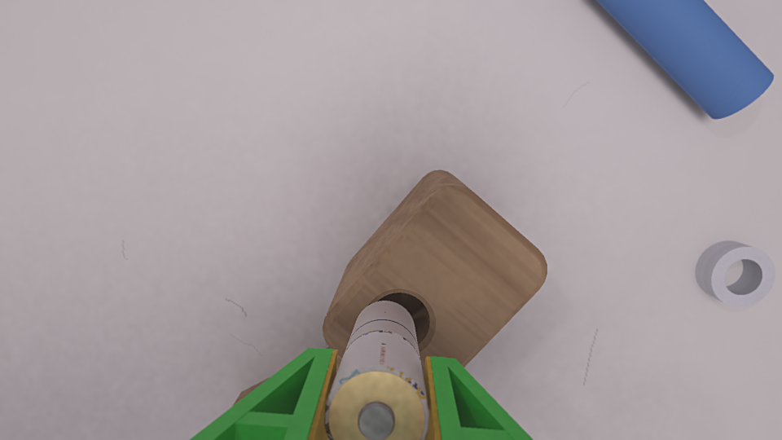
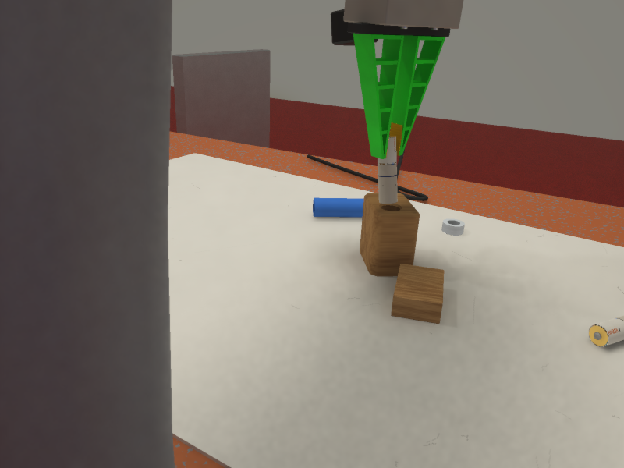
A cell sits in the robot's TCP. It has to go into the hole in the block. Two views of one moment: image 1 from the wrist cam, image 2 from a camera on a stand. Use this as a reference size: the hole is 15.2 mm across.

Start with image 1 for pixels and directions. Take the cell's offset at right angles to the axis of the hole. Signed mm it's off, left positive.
3.4 mm
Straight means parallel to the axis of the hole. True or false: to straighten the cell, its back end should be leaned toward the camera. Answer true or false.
false
